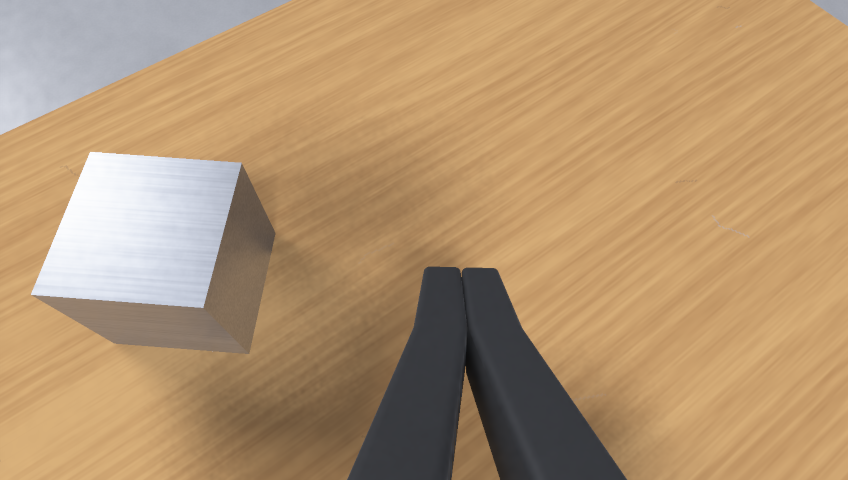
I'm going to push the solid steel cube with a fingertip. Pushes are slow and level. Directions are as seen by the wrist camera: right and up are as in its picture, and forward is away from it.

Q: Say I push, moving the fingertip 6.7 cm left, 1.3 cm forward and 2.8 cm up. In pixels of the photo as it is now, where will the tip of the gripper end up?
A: (200, 179)

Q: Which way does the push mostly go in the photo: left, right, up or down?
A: left

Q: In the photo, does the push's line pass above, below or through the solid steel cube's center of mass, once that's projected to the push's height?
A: Above it

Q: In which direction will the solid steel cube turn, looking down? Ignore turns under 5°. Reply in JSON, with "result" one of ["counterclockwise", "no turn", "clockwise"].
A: {"result": "counterclockwise"}
